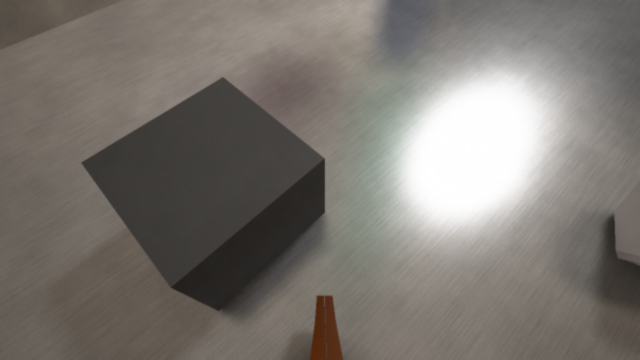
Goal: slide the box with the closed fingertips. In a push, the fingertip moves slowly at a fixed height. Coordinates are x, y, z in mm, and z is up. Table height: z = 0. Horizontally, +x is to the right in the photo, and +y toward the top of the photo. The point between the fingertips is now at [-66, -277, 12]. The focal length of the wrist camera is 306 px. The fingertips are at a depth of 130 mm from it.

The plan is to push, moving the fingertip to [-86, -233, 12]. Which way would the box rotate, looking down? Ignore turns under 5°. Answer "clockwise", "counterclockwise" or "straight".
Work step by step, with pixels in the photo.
The push goes from [324, 305] to [282, 210].
In the photo, it goes mostly up.
The center of mass is at [220, 191]. Projected to the push's height, it's at [228, 203].
The push's line passes right of the center of mass.
Pushing up, right of the center of mass, turns it counterclockwise.
Answer: counterclockwise

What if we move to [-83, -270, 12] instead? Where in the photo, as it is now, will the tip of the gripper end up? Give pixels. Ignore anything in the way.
[285, 288]
